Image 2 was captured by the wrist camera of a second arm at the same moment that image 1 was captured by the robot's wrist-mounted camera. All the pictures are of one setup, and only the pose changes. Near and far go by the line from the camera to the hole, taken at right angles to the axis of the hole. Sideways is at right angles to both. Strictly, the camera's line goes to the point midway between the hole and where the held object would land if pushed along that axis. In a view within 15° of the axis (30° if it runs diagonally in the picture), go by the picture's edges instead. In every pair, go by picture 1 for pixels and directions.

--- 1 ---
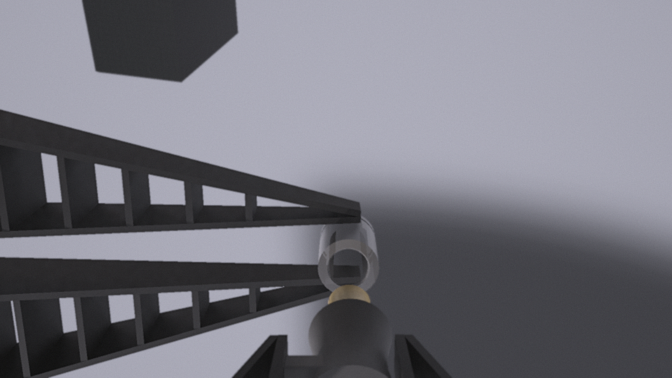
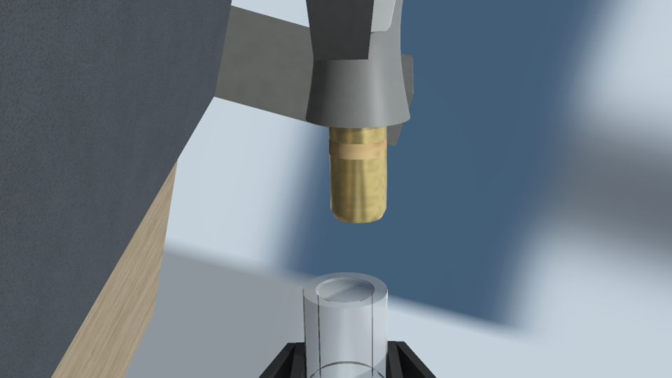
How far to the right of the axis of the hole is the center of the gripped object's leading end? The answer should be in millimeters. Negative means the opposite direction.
-0.1
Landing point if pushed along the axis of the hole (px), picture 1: (348, 277)

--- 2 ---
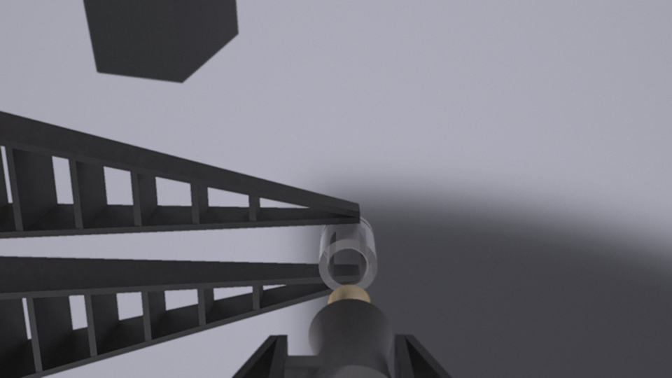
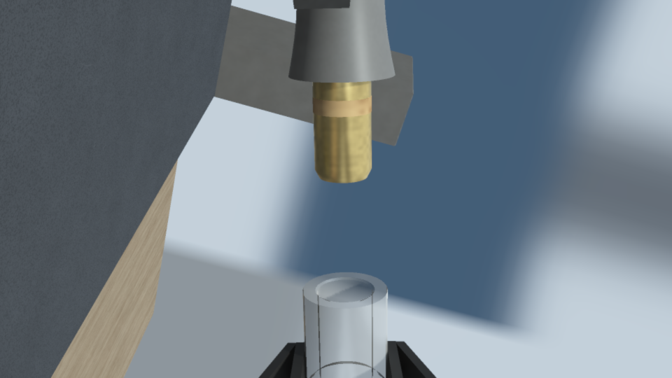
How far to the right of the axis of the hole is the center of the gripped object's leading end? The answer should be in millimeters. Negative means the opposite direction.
0.0
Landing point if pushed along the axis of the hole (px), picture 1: (348, 266)

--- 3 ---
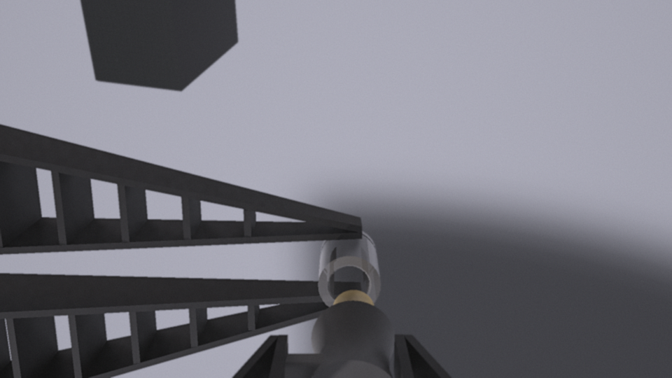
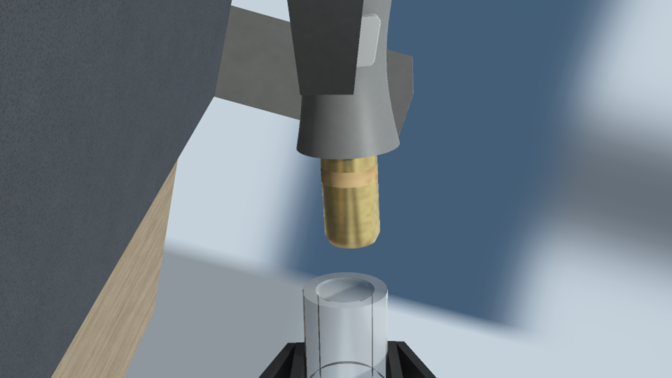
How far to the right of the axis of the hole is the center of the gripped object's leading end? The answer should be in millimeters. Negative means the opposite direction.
0.8
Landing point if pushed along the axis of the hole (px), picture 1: (352, 291)

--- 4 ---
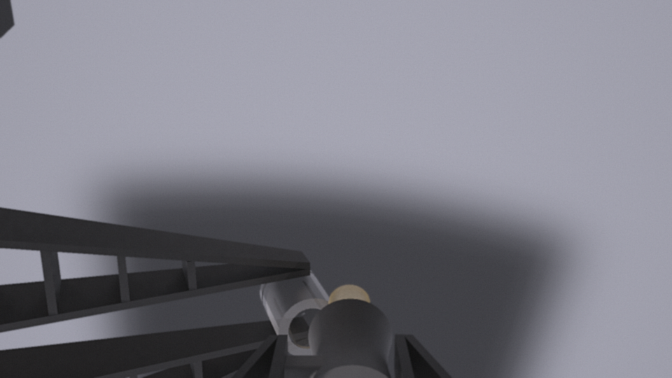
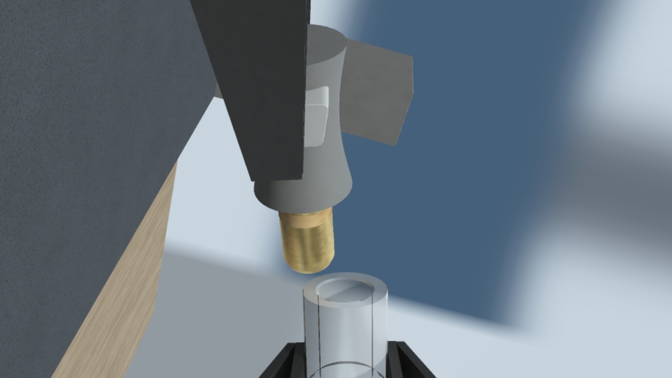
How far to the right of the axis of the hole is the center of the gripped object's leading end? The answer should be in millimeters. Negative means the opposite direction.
11.3
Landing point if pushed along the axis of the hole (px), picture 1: (346, 297)

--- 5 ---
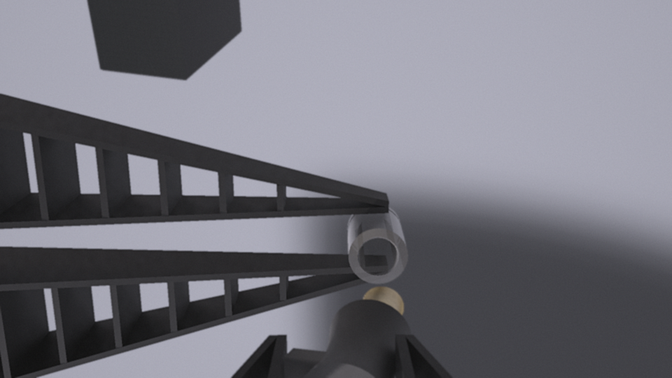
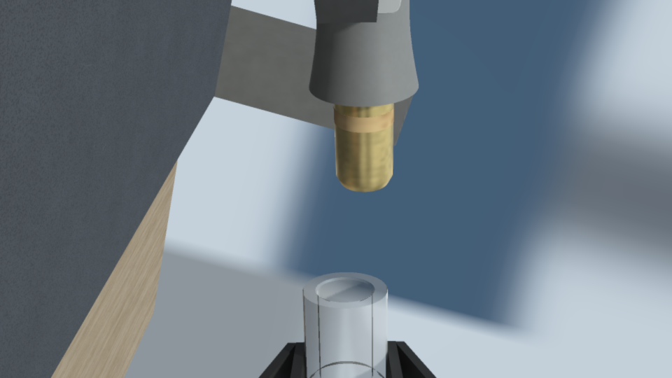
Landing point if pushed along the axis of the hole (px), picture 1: (379, 269)
